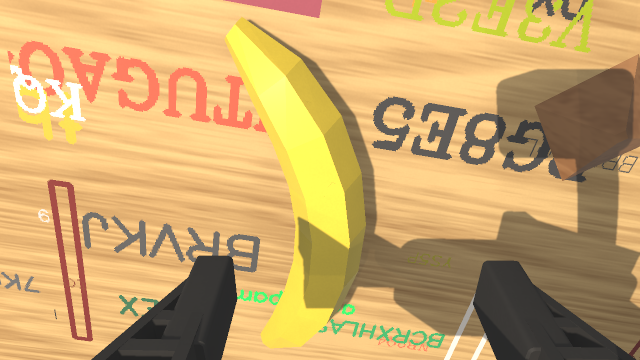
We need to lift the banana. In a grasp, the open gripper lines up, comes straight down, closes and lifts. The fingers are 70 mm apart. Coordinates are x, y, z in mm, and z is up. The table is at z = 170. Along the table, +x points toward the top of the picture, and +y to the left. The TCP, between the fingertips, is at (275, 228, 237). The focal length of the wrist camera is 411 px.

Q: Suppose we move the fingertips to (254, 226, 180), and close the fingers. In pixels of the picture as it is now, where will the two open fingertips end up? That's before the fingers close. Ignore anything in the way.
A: (270, 227) and (430, 230)

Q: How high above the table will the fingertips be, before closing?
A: 10 mm

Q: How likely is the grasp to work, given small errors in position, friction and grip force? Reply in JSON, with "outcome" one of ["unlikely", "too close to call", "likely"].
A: {"outcome": "likely"}
